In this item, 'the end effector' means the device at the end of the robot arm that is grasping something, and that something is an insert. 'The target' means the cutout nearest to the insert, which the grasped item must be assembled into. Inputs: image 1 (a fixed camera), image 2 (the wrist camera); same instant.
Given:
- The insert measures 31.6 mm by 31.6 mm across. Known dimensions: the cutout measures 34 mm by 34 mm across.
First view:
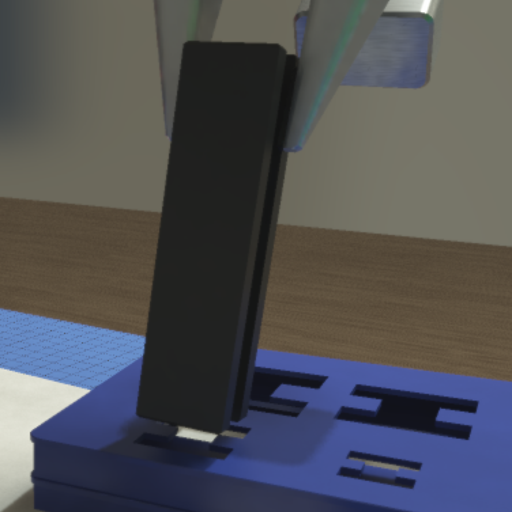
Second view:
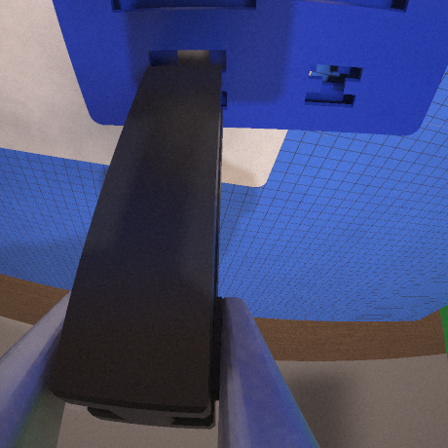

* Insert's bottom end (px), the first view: (191, 418)
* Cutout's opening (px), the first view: (193, 435)
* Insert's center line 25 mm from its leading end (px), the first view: (201, 350)
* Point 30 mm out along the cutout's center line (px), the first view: (197, 357)
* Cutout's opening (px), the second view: (189, 81)
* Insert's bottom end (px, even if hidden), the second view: (186, 95)
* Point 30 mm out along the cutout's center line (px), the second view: (179, 127)
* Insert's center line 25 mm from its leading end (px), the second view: (180, 129)
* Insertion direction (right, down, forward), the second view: [0.04, -0.78, 0.63]
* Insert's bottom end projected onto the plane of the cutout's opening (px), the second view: (189, 85)
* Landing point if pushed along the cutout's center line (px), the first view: (190, 437)
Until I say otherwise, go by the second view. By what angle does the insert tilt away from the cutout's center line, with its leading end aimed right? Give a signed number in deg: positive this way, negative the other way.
-1
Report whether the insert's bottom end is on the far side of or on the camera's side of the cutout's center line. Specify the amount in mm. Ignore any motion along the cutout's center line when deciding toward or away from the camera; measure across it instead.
2.1 mm to the far side
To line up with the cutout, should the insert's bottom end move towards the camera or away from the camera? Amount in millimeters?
2.1 mm towards
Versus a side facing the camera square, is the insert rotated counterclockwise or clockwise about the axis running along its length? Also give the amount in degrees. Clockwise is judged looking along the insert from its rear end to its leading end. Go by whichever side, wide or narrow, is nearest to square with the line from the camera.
13° counterclockwise
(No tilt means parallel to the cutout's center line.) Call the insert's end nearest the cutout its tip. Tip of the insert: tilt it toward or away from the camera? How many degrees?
Toward, 8°
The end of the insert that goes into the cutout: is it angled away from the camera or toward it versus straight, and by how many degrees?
Away from the camera, 8°
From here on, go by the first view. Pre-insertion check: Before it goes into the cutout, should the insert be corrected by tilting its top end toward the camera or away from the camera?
Its top end should be tilted 6° toward the camera.
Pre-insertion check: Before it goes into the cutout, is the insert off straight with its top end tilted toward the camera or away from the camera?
Its top end is tilted 6° away from the camera.
